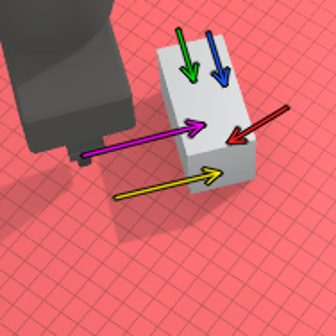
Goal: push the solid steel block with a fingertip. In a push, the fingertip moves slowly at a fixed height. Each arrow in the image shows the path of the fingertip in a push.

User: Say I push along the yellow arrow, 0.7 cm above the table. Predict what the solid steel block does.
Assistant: It slides, and turns counterclockwise by about 30° (seen from above).
